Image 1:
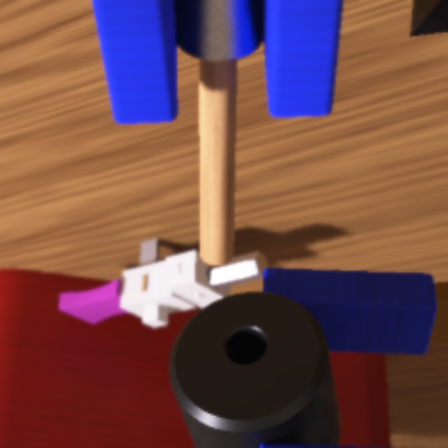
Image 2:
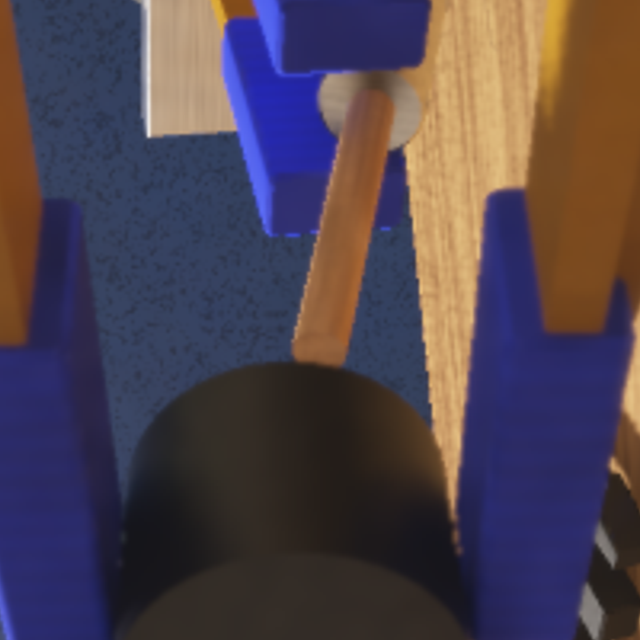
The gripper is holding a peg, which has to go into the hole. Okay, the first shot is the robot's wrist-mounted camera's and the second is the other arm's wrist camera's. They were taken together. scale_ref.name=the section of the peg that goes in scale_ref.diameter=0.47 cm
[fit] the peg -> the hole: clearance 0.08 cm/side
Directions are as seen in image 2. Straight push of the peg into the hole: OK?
Not yet. Swing the peg's rear end 11° left and 9° away from the camera, pivoting on its tip. Move the peg 1.7 mm left and 1.1 mm toward the camera. Then guide it straight in.
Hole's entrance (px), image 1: [245, 344]
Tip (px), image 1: [217, 254]
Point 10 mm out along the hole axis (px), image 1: [235, 306]
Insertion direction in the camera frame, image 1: [0.17, 0.71, 0.68]
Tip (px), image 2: [319, 351]
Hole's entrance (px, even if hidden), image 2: [306, 487]
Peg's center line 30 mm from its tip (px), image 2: [366, 133]
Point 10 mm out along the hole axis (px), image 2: [302, 411]
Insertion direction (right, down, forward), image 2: [0.02, 0.71, -0.70]
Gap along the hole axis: 20.1 mm
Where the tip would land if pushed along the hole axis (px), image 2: [328, 497]
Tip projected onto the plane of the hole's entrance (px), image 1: [239, 335]

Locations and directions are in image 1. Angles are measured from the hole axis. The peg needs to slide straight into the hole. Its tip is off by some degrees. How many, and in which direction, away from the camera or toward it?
8 degrees, toward the camera.
